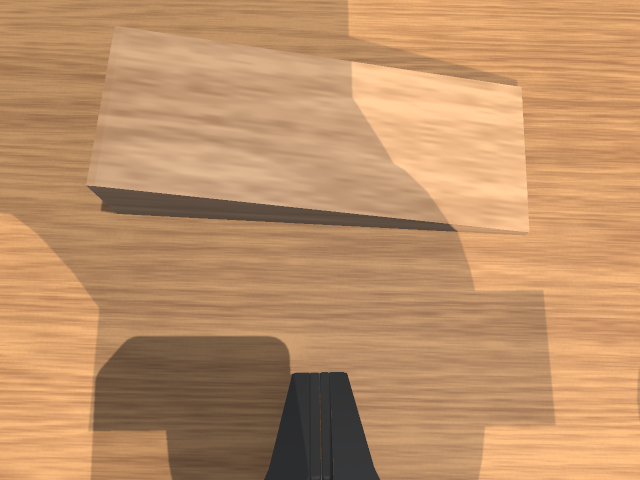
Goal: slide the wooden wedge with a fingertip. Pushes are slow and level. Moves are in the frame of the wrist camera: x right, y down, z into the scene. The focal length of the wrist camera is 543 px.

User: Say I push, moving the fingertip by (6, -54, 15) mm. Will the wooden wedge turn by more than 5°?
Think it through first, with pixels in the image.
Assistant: The push goes from (319, 376) to (341, 169).
In the image, it goes mostly up.
The center of mass is at (273, 136). Projected to the push's height, it's at (274, 141).
The push's line passes right of the center of mass.
Pushing up, right of the center of mass, turns it counterclockwise.
Answer: Yes.
